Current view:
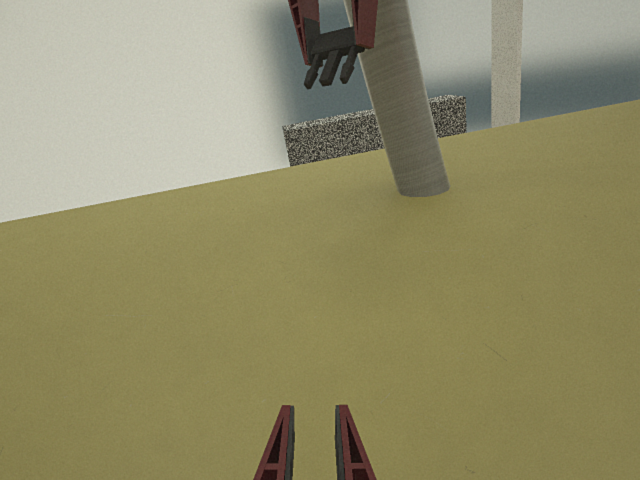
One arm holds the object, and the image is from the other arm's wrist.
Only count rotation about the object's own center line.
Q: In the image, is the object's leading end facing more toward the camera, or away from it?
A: toward
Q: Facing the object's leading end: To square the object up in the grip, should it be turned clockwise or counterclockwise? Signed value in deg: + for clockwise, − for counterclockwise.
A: -9
